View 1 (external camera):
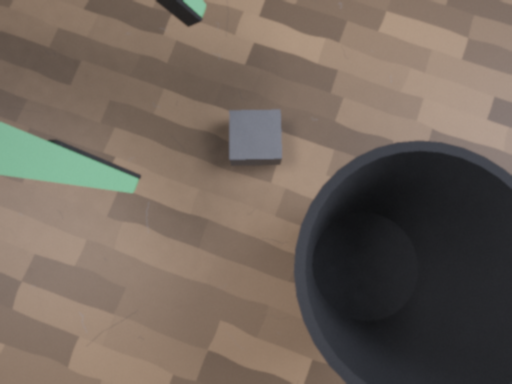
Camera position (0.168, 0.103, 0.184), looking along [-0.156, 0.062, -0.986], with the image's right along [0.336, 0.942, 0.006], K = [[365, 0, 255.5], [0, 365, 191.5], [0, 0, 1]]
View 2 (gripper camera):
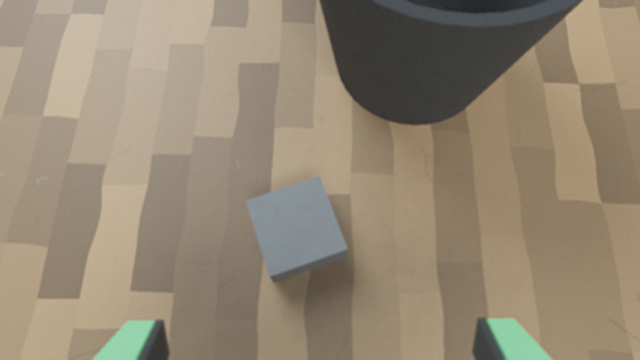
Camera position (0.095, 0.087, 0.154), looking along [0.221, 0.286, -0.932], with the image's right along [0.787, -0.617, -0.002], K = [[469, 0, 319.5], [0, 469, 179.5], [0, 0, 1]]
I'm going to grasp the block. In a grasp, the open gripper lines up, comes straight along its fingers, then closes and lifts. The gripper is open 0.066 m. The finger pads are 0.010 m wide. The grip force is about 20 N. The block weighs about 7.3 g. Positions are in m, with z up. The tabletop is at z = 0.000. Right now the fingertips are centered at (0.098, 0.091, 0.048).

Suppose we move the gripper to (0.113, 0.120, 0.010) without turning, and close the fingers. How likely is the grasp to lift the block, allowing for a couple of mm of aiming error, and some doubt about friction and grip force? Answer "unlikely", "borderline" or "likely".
borderline
